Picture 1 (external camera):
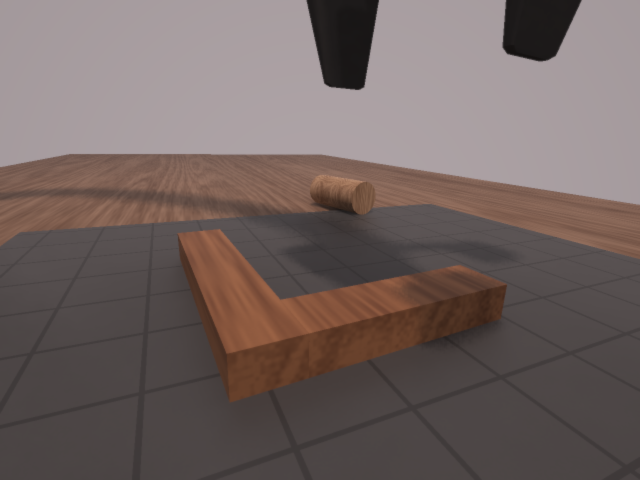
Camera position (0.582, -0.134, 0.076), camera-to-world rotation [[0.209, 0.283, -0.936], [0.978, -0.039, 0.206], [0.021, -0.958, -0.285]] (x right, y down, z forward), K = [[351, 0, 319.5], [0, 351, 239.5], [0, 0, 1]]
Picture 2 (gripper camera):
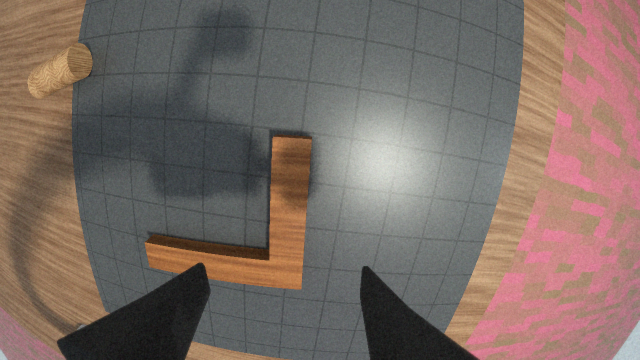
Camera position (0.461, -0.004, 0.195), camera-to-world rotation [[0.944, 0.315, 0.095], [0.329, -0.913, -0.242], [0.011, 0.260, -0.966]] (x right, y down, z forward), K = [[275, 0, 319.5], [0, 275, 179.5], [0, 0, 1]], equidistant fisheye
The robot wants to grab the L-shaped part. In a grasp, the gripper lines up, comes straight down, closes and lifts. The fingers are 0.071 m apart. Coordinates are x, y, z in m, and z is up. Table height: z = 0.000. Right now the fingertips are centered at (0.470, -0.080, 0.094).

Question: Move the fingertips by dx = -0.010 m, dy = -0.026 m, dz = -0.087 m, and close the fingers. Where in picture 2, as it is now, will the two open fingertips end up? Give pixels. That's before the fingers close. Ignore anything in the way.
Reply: (229, 235) and (319, 237)

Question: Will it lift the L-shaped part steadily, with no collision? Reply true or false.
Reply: true

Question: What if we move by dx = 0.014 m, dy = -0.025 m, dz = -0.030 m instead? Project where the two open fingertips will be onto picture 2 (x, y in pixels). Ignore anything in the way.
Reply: (240, 289) and (358, 290)

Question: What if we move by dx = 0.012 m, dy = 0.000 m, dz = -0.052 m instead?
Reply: (254, 237) and (366, 237)

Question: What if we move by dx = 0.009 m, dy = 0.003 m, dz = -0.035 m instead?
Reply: (243, 244) and (367, 245)

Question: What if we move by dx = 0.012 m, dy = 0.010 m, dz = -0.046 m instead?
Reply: (255, 228) and (374, 227)
